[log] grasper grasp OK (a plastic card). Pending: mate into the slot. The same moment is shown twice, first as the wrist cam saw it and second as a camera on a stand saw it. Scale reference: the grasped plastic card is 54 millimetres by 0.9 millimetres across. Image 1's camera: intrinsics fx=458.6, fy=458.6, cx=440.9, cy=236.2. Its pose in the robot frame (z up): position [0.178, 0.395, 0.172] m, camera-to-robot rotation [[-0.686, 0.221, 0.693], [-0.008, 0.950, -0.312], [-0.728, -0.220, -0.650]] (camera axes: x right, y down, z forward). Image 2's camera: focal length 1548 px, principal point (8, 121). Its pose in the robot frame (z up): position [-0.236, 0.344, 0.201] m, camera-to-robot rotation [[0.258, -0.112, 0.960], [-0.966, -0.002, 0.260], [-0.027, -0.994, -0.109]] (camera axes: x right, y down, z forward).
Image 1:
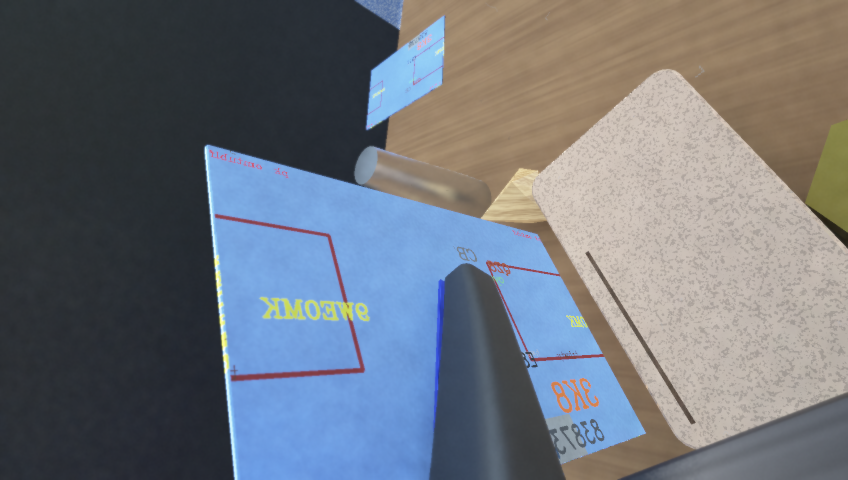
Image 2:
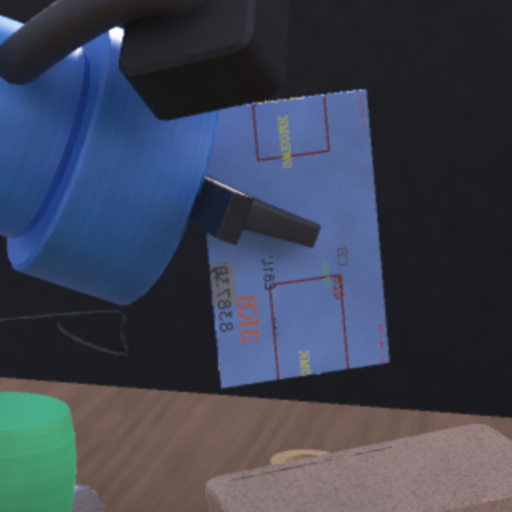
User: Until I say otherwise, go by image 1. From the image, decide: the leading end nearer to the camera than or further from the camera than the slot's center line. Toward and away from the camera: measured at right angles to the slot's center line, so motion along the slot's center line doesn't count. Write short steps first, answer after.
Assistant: Image 1: leading end at (584, 322), slot at (634, 329)
Image 2: leading end at (305, 375), slot at (309, 464)
Let g be the gap along the axis, d the offset away from image 1's camera, and s the offset downward in image 1
s ≈ -2.4 mm
In image 1 it looks 11.3 mm out along the axis: 0.36 g + 0.93 d + 0.02 s = 11.3
In image 2 it looks 26.8 mm out along the axis: 0.93 g + 0.35 d + 0.06 s = 26.8
Solving: g = 28.5 mm, d = 1.2 mm
Final answer: further
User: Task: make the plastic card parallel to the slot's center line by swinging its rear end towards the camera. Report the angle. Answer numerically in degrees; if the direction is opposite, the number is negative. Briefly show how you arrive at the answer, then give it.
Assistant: Leading end at (584, 322)
50 mm back along its center line: (439, 316)
If it were straight, that would be at (445, 326)
The difference has a component of 5.9 px further from the camera
At about 4.29 px/mm, that's 5.9 / 4.29 = 1.4 mm
Its rear end leans asin(1.4 / 50) = 2° that way, so its leading end points nearer to the camera
Final answer: 2
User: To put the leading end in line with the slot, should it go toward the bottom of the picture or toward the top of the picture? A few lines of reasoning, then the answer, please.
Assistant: Leading end at (584, 322), slot at (634, 329)
Gap along the axis ≈ 28.4 mm
Pushed straight in, it lands at (629, 321)
Its miss has a component of 8.5 px toward the top of the picture
Scale that way ≈ 3.55 px/mm
Offset = 8.5 / 3.55 = 2.4 mm
Final answer: down
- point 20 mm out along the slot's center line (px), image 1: (604, 331)
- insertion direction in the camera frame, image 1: [0.69, 0.12, 0.72]
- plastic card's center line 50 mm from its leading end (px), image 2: (291, 216)
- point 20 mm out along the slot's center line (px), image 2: (301, 402)
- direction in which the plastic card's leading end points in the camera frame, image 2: [0.11, 0.99, 0.11]
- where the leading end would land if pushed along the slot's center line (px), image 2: (317, 462)
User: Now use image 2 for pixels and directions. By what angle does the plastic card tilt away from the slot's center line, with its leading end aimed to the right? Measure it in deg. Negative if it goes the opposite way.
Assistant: -2
